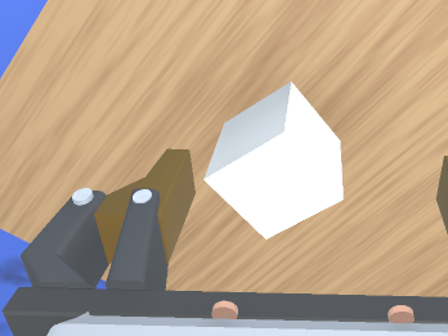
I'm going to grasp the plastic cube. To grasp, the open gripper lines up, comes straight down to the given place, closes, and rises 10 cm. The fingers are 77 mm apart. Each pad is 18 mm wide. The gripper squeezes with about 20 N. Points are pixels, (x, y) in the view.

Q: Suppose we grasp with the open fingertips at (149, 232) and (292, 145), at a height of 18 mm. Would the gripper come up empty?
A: Yes
